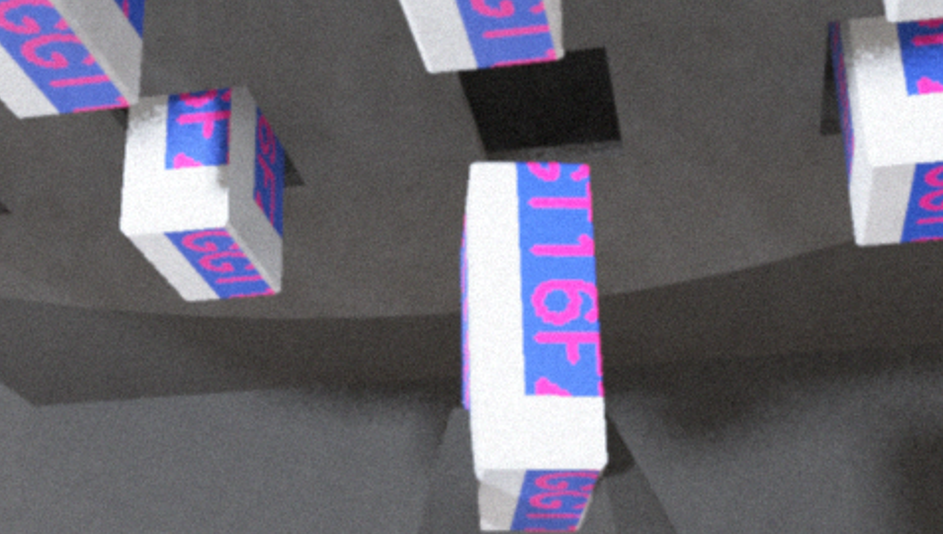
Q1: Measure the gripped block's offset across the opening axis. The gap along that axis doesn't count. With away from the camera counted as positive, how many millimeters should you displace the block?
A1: 1 mm
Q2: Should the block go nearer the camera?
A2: No
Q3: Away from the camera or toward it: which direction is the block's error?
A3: Toward the camera.
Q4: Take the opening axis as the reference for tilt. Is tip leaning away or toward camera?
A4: away
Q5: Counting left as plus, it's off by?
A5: 3 mm
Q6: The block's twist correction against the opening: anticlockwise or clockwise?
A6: The twist correction is anticlockwise.
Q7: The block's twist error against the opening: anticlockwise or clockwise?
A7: The twist error is clockwise.
